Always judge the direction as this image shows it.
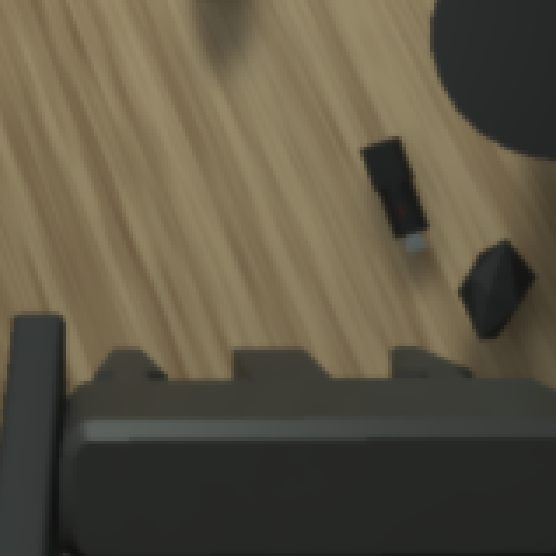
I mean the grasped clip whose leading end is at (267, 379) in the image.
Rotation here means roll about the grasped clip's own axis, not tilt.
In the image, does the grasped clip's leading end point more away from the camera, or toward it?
Away
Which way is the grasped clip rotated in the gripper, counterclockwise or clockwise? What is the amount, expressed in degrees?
0°
